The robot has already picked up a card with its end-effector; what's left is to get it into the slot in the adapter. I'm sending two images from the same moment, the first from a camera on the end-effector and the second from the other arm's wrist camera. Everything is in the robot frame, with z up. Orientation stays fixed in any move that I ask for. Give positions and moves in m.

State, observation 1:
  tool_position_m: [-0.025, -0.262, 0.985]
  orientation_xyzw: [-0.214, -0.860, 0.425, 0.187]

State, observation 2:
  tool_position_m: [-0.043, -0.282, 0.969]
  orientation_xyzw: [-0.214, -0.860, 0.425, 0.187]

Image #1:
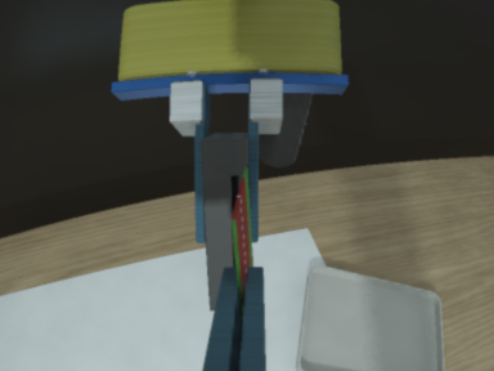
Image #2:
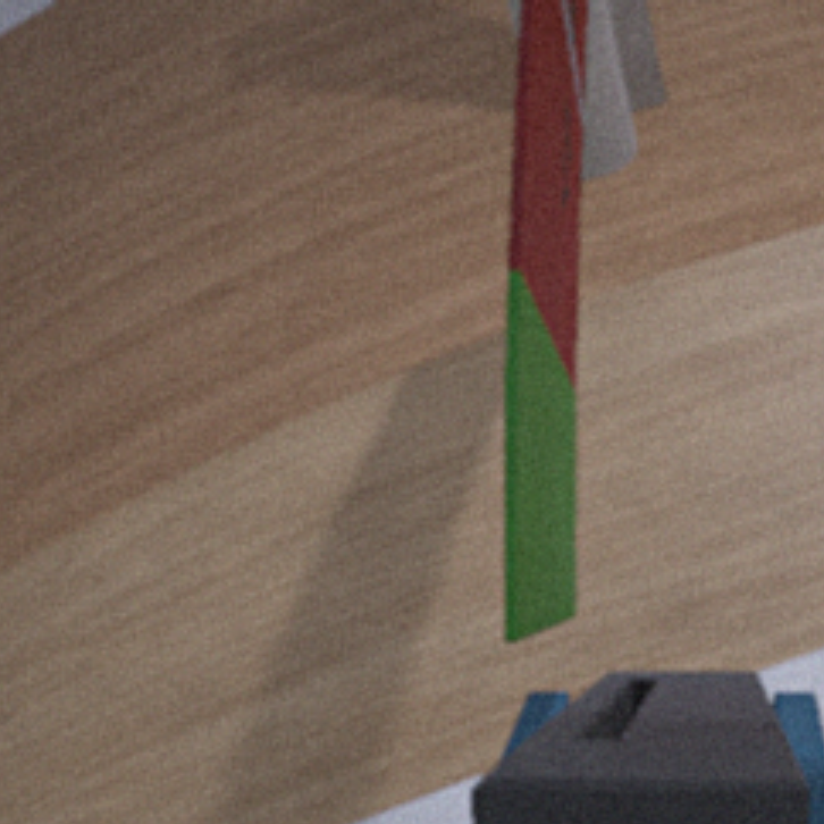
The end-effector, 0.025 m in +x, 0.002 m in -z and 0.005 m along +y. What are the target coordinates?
[-0.018, -0.277, 0.967]

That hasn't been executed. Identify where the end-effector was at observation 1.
[-0.025, -0.262, 0.985]
